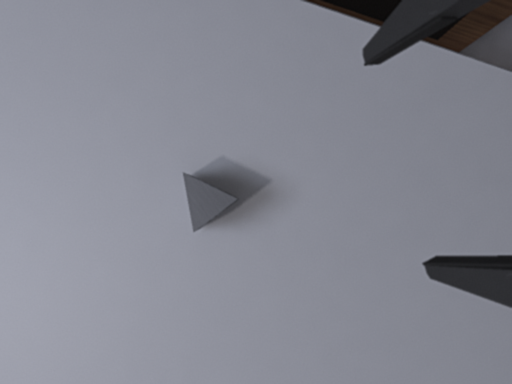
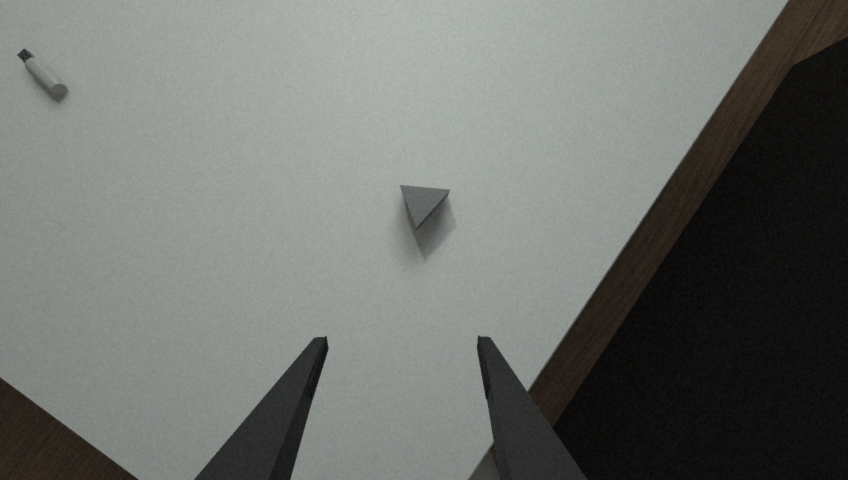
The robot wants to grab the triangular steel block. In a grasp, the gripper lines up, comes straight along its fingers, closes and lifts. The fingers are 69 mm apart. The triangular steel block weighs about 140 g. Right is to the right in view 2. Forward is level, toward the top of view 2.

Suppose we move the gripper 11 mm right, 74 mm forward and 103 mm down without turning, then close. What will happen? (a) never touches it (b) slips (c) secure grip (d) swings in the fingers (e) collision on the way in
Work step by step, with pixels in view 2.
Open fingertips: (378, 211) and (471, 211)
Their height above the table: 31 mm
Way in: clear.
The fingers overlap it by 1 mm from their tips.
They meet a corner or a slope.
That's too steep for friction to hold.
Answer: b
